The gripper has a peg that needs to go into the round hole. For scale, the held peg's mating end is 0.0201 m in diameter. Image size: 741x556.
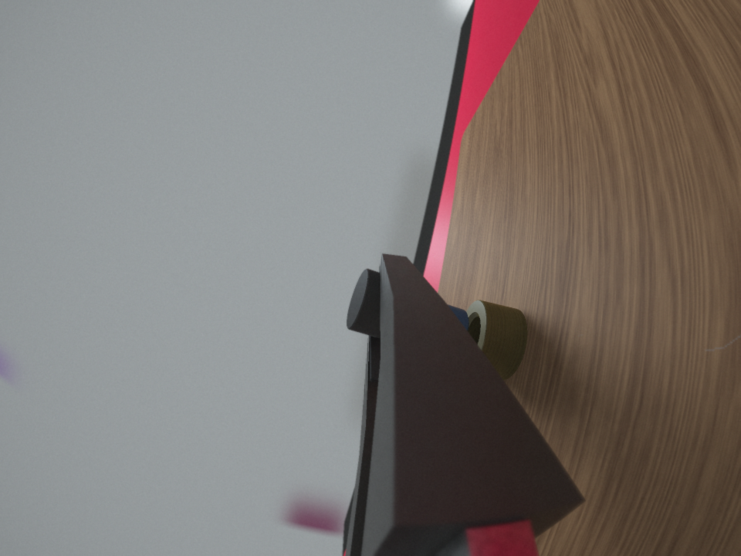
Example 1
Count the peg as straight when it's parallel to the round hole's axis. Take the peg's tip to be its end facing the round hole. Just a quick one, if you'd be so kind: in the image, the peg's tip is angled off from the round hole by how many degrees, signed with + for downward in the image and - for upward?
+4°

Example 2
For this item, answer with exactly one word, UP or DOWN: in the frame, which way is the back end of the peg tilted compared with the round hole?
UP

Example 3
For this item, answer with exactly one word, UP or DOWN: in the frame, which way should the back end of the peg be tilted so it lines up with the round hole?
DOWN

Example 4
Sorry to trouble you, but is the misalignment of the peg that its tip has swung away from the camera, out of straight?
Yes

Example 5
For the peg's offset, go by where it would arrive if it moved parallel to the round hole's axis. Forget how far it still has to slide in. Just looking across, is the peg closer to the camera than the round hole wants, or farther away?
closer

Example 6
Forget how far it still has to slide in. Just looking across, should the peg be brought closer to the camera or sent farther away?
farther away

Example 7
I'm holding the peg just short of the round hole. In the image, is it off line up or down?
up

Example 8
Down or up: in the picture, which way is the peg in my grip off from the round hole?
up
